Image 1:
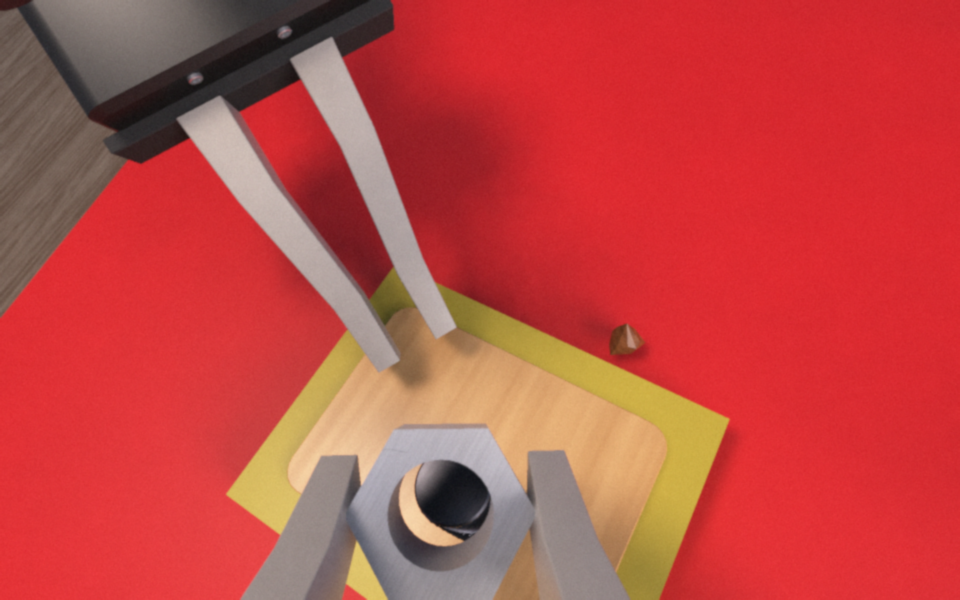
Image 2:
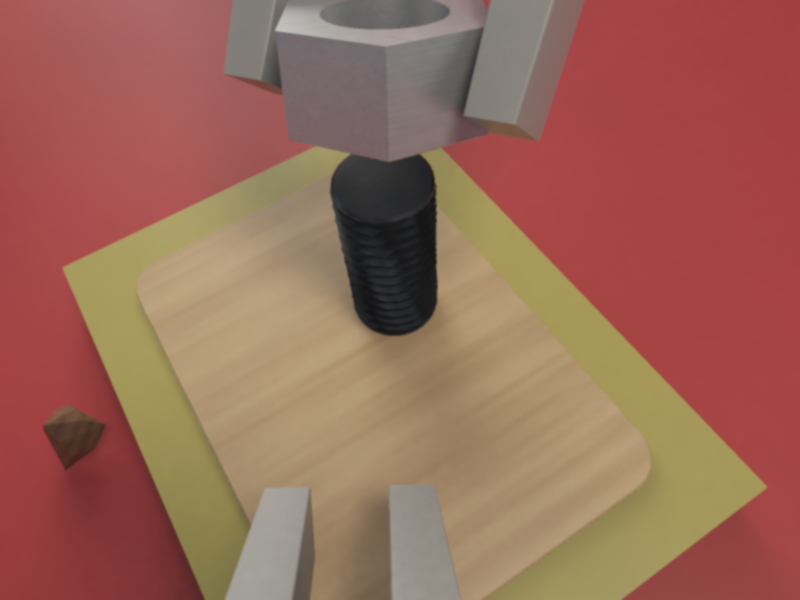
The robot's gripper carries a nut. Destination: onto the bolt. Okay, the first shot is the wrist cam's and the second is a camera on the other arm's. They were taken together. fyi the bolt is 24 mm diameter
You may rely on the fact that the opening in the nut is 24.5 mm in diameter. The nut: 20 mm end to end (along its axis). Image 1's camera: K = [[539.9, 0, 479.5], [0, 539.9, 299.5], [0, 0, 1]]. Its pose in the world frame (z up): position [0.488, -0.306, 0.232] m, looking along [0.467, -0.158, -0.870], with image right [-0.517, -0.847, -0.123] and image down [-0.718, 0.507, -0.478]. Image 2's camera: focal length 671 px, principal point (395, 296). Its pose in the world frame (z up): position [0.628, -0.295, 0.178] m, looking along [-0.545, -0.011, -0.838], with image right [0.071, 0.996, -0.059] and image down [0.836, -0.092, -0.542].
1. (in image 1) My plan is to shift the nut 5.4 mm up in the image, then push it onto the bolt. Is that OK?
No. Tilt the nut's tail end 7° left and 19° up in the image, pivoting on its leading end. Then make that move, and guide it straight on.
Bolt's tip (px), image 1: (452, 485)
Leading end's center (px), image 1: (445, 497)
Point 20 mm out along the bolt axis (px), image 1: (439, 471)
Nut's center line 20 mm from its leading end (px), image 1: (440, 514)
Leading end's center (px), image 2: (387, 116)
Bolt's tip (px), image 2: (382, 179)
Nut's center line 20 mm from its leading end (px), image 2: (384, 14)
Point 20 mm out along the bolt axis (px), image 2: (374, 108)
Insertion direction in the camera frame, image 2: [0.06, 0.54, 0.84]
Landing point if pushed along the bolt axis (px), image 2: (391, 162)
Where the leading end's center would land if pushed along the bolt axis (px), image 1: (453, 504)
